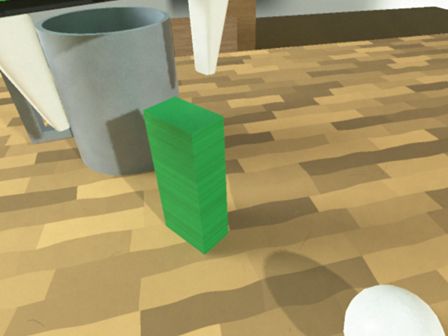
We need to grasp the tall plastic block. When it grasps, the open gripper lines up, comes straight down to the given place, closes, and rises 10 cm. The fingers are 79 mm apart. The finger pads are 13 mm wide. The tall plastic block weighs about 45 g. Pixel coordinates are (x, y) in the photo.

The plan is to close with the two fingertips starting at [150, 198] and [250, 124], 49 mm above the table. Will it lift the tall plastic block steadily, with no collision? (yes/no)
yes
